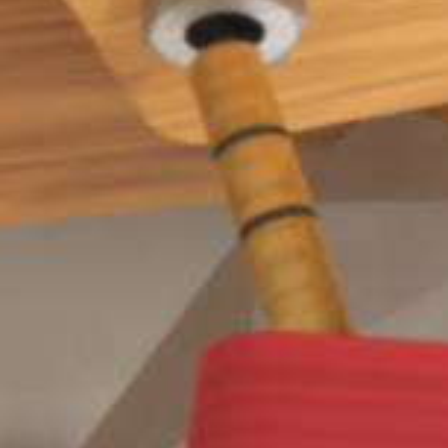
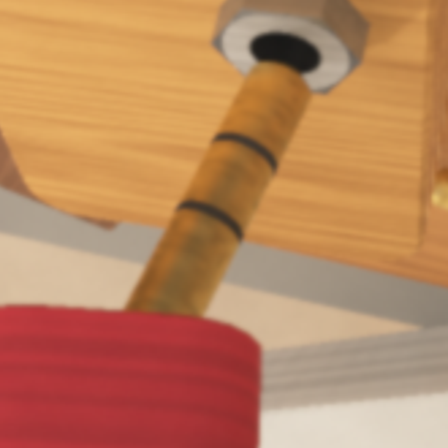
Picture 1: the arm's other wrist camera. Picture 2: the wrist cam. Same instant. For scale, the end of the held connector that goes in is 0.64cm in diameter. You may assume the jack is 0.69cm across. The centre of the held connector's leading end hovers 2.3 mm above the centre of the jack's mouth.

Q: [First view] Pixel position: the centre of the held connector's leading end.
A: (221, 54)

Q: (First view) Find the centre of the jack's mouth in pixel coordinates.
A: (225, 33)

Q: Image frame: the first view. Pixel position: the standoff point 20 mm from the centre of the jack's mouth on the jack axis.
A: (242, 247)

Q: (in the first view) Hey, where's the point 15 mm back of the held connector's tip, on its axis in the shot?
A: (272, 208)

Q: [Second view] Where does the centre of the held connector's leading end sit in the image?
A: (284, 77)

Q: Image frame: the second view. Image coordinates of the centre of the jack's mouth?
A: (285, 53)

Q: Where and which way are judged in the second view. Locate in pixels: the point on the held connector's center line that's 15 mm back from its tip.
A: (217, 208)

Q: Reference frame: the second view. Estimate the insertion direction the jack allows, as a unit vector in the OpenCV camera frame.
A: [0.22, -0.85, 0.48]

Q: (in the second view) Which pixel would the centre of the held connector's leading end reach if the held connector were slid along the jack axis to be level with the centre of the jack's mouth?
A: (289, 57)

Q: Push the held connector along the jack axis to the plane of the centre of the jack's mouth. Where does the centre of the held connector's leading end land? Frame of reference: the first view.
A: (219, 31)

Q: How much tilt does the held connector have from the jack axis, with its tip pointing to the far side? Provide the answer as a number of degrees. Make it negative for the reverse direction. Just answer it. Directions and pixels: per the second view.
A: 0

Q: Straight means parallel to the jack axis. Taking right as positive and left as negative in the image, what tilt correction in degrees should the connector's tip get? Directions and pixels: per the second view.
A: -12°

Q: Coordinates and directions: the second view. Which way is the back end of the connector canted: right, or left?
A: It's canted left.
